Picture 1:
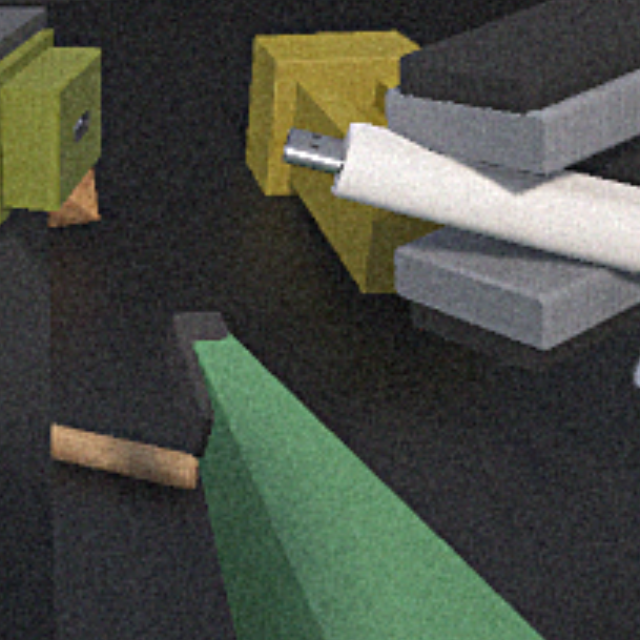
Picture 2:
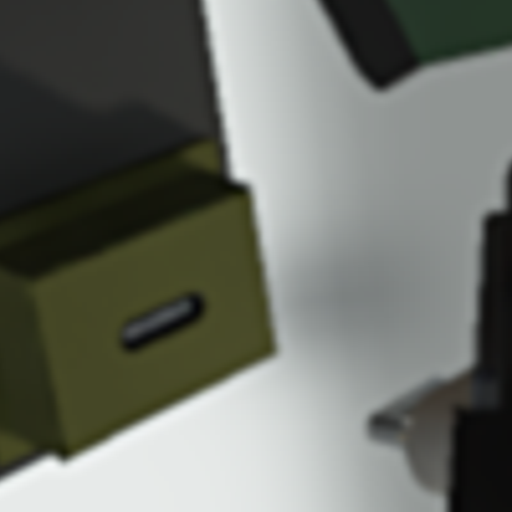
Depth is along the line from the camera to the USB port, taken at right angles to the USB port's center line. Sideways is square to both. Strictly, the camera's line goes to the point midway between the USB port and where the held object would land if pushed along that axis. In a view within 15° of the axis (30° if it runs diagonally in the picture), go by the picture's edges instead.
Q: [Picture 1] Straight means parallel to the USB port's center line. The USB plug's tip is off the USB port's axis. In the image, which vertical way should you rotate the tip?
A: Down
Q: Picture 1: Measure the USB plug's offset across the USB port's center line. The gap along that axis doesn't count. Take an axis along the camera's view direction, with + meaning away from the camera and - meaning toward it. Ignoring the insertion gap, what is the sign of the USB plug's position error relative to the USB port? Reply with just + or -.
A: -
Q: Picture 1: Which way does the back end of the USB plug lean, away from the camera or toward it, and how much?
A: Away from the camera, 5 degrees.
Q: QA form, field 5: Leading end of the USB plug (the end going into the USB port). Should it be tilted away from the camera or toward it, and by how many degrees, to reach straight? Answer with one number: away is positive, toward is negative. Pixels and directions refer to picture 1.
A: 5°
